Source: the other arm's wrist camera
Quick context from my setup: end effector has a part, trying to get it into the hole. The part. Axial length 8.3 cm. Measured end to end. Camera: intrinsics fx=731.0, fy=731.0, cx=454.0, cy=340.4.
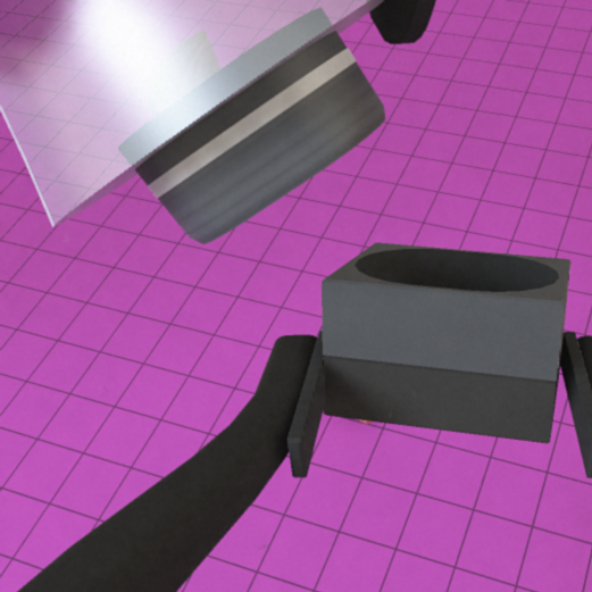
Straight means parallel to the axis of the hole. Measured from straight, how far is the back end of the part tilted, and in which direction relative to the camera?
2.5°, toward the camera
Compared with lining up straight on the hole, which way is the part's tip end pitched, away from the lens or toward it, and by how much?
Away from the lens, 2.5°
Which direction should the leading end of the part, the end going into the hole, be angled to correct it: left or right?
left
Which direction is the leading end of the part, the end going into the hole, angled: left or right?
right
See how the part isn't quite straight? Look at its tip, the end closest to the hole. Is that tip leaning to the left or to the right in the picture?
Right
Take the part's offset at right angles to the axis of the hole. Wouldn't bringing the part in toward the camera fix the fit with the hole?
No
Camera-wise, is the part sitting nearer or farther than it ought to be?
nearer
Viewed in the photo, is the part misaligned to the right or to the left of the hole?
Left
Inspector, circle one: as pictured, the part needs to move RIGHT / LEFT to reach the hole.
Right
